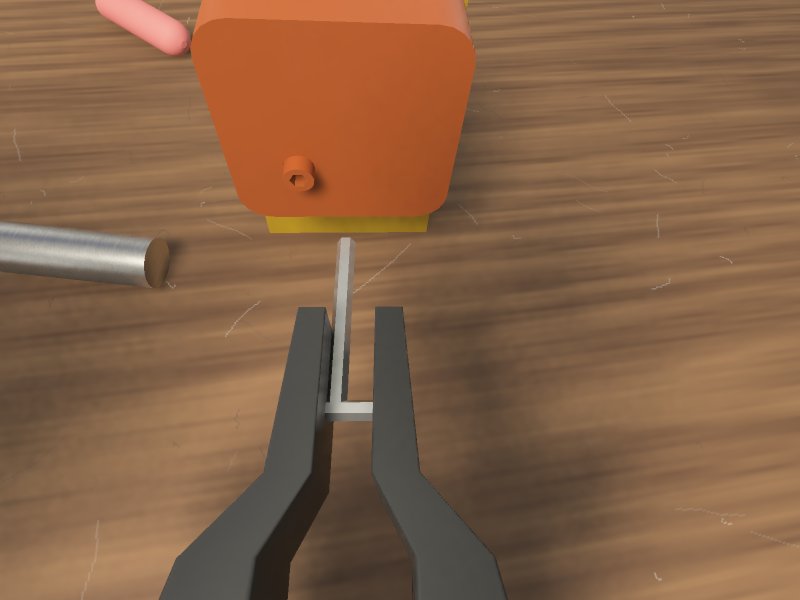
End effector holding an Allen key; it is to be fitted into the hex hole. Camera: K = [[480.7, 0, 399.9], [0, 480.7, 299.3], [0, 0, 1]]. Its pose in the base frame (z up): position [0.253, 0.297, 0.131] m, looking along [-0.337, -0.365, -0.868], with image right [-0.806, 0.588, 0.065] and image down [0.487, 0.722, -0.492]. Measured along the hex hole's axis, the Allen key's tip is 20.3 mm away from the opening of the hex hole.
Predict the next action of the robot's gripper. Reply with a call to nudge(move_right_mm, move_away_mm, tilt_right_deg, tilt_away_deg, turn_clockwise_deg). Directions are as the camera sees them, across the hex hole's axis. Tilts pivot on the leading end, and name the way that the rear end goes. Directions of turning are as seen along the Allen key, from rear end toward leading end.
nudge(-9.6, 7.1, 3, 0, 4)
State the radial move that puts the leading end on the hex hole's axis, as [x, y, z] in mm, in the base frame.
[8.6, -5.5, -6.1]
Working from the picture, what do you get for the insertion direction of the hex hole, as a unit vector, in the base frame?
[-0.54, -0.84, 0.00]
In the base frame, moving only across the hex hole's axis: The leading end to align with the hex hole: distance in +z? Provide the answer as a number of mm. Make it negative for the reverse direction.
-6.1
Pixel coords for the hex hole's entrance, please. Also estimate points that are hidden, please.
(298, 180)
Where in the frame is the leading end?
(346, 241)
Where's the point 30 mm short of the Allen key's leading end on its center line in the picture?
(336, 403)
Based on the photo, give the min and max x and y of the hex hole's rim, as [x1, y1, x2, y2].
[289, 175, 307, 186]
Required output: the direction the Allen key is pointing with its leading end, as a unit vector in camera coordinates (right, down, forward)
[0.00, -0.87, 0.50]
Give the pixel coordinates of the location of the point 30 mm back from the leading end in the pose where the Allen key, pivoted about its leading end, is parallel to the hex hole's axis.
(347, 403)
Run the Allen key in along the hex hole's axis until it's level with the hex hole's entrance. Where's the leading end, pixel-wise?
(346, 159)
